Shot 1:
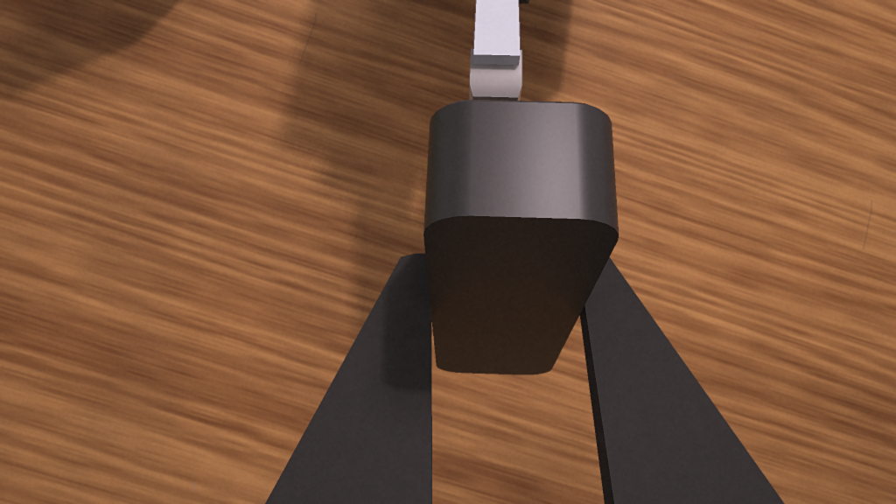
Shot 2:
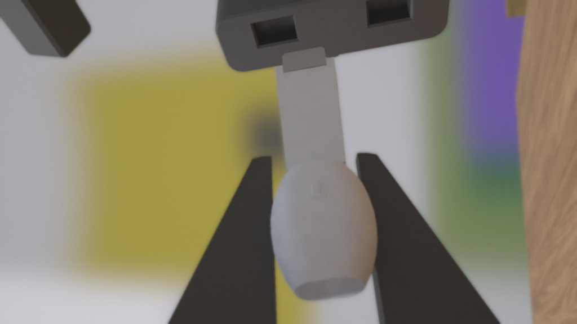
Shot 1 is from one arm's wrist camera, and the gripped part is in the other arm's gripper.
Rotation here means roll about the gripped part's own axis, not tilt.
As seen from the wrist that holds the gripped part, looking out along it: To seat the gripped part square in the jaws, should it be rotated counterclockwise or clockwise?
Clockwise

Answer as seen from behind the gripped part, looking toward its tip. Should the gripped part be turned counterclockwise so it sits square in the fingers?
No

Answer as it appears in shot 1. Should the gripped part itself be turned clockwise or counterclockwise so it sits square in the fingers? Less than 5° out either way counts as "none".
Counterclockwise
